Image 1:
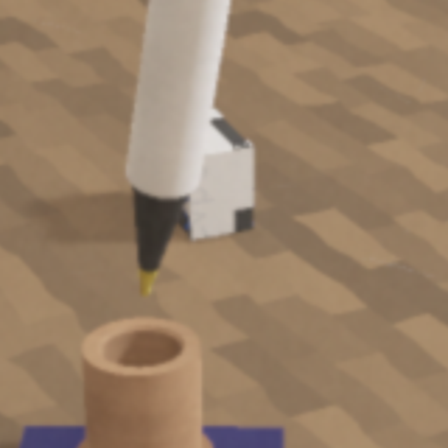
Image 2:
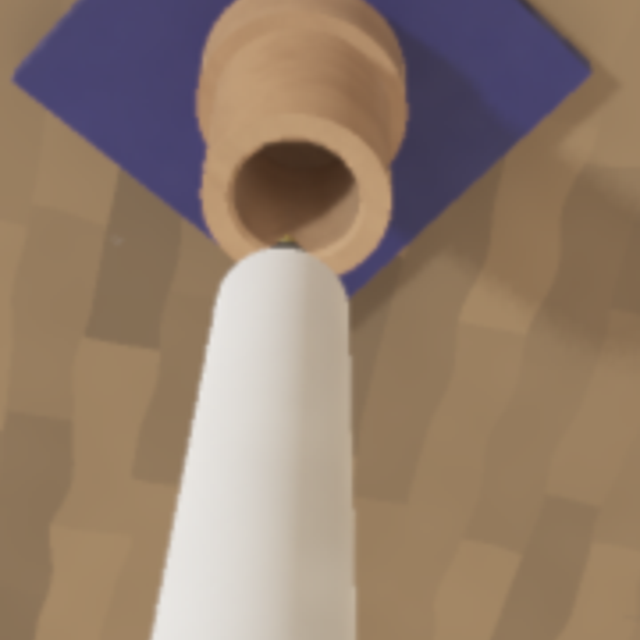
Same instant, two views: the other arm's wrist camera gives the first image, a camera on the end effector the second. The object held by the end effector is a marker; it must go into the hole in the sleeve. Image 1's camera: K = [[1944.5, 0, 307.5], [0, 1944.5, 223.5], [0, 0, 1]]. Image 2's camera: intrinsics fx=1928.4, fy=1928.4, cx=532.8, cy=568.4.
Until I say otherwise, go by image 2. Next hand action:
Tilt the marker's tail end 15 degrees further from the camera, pivoting on its leading end. Then push it straight in.
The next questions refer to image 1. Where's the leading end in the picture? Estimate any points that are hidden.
(144, 294)
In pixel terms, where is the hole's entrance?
(141, 345)
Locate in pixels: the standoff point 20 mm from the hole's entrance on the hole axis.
(138, 240)
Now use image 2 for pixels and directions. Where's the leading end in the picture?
(288, 241)
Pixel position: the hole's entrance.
(296, 200)
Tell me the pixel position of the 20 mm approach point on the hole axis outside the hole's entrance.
(290, 296)
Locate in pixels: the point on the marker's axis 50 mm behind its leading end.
(275, 402)
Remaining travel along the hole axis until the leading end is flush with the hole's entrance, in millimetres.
9.9 mm
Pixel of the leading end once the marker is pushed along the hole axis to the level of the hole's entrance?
(291, 195)
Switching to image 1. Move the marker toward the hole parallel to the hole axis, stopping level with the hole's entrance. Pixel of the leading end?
(145, 346)
